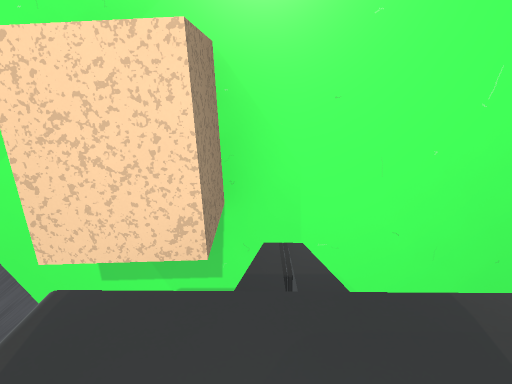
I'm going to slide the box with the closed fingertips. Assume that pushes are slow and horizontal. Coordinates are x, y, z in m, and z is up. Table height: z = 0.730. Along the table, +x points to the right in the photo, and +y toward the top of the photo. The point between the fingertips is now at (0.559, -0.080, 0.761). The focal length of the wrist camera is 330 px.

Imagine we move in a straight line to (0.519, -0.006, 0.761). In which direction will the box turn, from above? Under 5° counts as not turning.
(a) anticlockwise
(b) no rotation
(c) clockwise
a

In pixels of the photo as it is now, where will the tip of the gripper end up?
(181, 72)

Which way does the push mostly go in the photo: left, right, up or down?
up

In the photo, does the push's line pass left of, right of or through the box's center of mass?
Right of it

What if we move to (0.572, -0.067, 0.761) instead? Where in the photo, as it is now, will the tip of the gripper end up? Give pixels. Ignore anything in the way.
(315, 224)

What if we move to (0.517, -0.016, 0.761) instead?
(177, 99)

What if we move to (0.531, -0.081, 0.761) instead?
(221, 252)
